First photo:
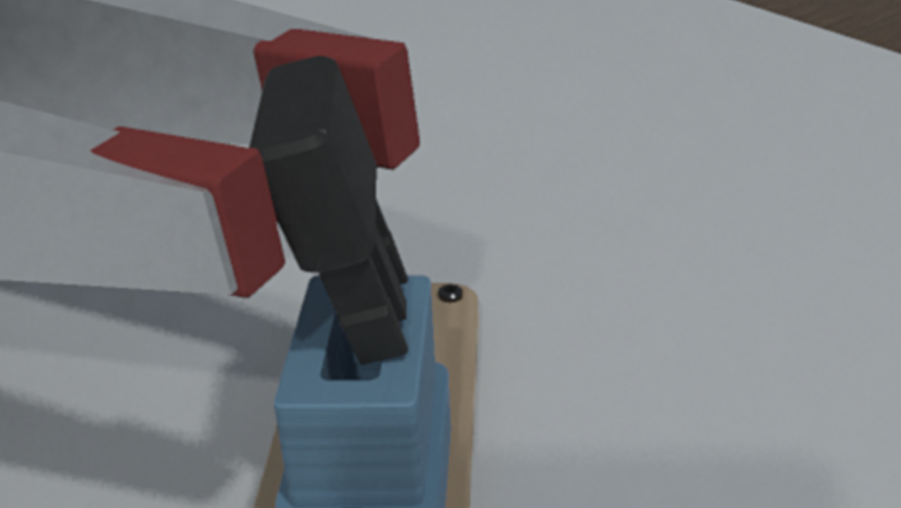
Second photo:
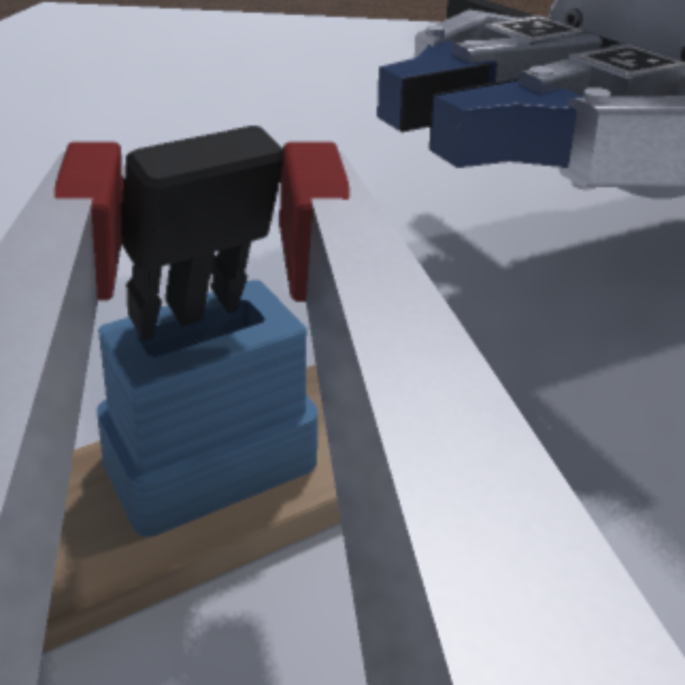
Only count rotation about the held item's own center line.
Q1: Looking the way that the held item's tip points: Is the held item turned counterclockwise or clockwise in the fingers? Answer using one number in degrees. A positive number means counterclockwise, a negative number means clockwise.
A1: 28
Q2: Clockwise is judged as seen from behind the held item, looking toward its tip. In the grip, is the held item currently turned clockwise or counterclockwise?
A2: Counterclockwise
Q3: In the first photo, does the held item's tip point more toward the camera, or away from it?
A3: Away
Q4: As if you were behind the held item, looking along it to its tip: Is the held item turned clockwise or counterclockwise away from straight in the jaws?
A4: Counterclockwise
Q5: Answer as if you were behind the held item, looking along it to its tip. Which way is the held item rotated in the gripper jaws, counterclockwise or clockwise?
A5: Counterclockwise
